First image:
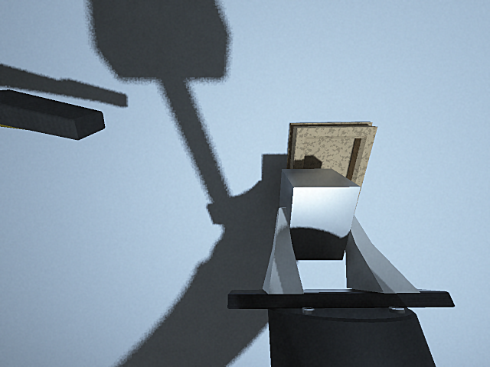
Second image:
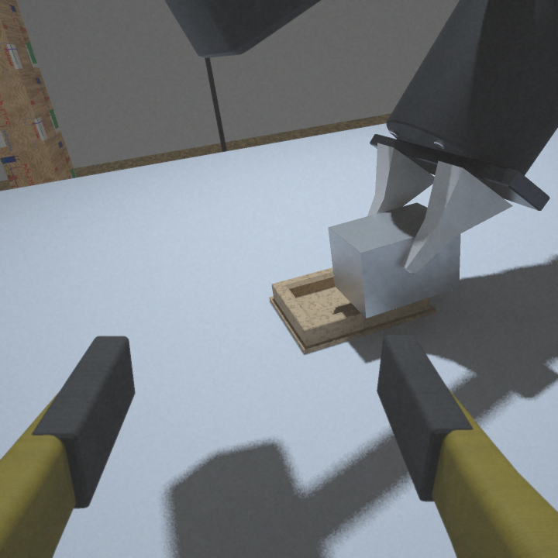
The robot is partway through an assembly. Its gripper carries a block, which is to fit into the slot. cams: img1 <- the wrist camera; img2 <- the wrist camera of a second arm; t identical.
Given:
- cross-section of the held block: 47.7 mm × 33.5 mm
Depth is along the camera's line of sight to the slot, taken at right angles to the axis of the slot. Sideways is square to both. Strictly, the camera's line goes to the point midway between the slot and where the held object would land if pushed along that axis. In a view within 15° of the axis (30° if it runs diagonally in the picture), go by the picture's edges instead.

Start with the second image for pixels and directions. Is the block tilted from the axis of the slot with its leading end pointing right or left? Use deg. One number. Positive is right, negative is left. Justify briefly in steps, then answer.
Leading end at [394, 287]
30 mm back along its center line: [391, 229]
If it were straight, that would be at [393, 229]
The difference has a component of 1.5 px left
At about 2.28 px/mm, that's 1.5 / 2.28 = 0.7 mm
Its rear end leans asin(0.7 / 30) = 1° that way, so its leading end points right
Answer: 1
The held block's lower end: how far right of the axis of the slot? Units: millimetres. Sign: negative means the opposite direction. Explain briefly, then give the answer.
Leading end at [394, 287], slot at [346, 287]
Gap along the axis ≈ 3.4 mm
Pushed straight in, it lands at [394, 293]
Its miss has a component of 48.0 px right
Scale that way ≈ 2.05 px/mm
Offset = 48.0 / 2.05 = 23.4 mm
Answer: 23.4
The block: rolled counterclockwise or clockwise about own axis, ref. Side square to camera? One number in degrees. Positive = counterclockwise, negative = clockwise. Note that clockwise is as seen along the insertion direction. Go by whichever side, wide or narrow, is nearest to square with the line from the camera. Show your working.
Across its leading end, its midline runs from [349, 301] to [437, 273]
Square to the camera, that would run from [344, 288] to [446, 285]
So it's rolled about 29° counterclockwise
Answer: 29
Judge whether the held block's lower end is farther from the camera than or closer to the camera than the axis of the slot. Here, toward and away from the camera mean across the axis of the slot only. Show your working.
The second image: leading end at [394, 287], slot at [346, 287]
The first image: leading end at [302, 200], slot at [328, 175]
Let g be the gap along the axis, d the offset away from the second image's camera, and s the offset to the right in the second image
s ≈ 23.5 mm
In the second image it looks -1.3 mm out along the axis: 0.87 g + 0.49 d - 0.03 s = -1.3
In the first image it looks -0.8 mm out along the axis: 0.53 g + 0.83 d + 0.15 s = -0.8
Solving: g = 3.5 mm, d = -7.5 mm
Answer: closer
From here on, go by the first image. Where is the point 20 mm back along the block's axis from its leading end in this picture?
[312, 215]
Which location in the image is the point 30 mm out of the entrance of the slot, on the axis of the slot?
[353, 194]
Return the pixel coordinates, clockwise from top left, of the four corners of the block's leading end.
[281, 169], [331, 168], [321, 228], [277, 228]
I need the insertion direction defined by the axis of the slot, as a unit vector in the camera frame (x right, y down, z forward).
[0.00, -0.39, 0.92]
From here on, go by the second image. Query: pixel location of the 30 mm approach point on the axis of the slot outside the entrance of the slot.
[341, 233]
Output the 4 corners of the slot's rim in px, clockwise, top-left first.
[288, 285], [373, 262], [408, 289], [313, 317]
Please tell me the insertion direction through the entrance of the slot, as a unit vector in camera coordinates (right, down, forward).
[0.13, 0.88, 0.46]
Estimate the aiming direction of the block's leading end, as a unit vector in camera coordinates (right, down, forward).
[0.16, 0.87, 0.47]
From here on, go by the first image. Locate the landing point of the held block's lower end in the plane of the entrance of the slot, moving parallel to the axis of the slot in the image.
[301, 198]
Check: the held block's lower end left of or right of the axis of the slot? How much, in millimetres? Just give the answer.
24.6 mm left
